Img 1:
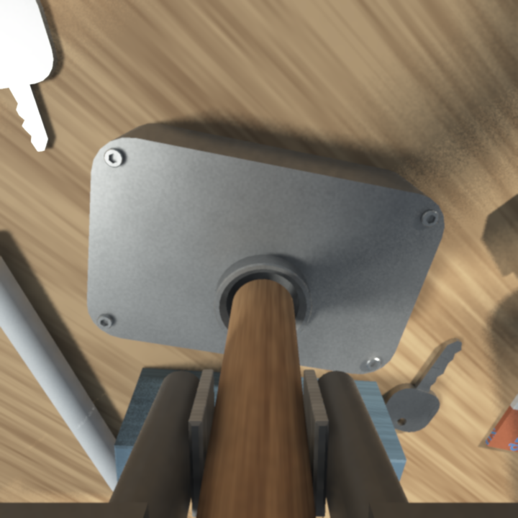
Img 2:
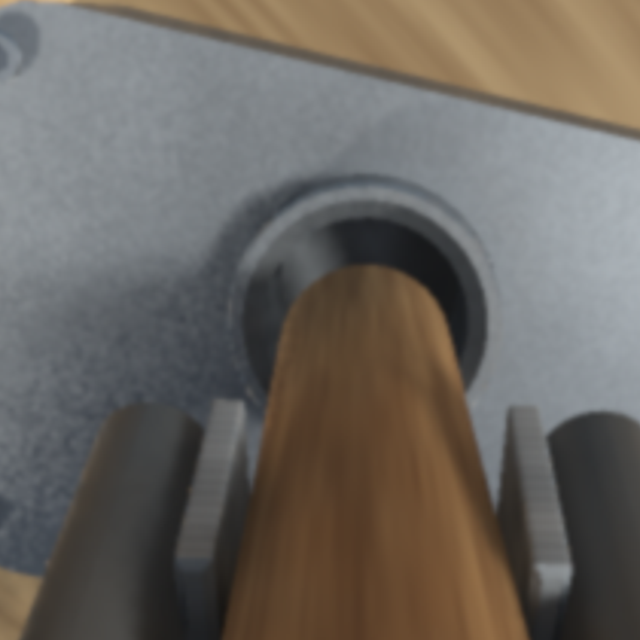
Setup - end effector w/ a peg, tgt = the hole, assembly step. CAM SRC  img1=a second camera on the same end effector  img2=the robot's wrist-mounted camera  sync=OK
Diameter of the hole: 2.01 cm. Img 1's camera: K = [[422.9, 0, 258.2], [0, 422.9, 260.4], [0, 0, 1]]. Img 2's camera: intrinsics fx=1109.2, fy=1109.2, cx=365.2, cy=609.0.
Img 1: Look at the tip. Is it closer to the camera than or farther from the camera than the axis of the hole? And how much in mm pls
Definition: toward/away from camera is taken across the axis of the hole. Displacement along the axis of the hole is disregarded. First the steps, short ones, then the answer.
Img 1: tip at (262, 306), hole at (263, 308)
Img 2: tip at (364, 351), hole at (365, 329)
Let g be the gap along the axis, d the offset away from img 1's camera, and s the offset to the right in img 1
s ≈ 0.0 mm
In img 1 it looks -0.4 mm out along the axis: 0.52 g + 0.85 d = -0.4
In img 2 it looks 2.0 mm out along the axis: 0.24 g - 0.96 d + 0.12 s = 2.0
Solving: g = 1.9 mm, d = -1.6 mm
So: 1.6 mm closer

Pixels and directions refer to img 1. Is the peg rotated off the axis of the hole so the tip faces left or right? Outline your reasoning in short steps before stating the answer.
Tip at (262, 306)
50 mm back along its center line: (257, 464)
If it were straight, that would be at (269, 472)
The difference has a component of 11.3 px left
At about 6.41 px/mm, that's 11.3 / 6.41 = 1.8 mm
Its tail end leans asin(1.8 / 50) = 2° that way, so its tip points right
So: right

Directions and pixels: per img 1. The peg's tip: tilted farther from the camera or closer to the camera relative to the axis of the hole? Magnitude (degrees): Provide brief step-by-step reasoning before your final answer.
Tip at (262, 306)
50 mm back along its center line: (257, 464)
If it were straight, that would be at (269, 472)
The difference has a component of 8.6 px closer to the camera
At about 4.49 px/mm, that's 8.6 / 4.49 = 1.9 mm
Its tail end leans asin(1.9 / 50) = 2° that way, so its tip points farther from the camera
So: 2° farther
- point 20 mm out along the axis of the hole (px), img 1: (264, 354)
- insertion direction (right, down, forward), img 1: [-0.01, -0.42, 0.91]
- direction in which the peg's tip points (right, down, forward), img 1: [0.03, -0.39, 0.92]
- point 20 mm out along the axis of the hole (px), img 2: (358, 390)
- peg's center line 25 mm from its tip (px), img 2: (368, 450)
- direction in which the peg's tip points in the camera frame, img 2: [-0.01, -0.50, 0.86]
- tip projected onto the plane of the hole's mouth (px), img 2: (365, 345)
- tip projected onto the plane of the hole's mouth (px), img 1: (262, 303)
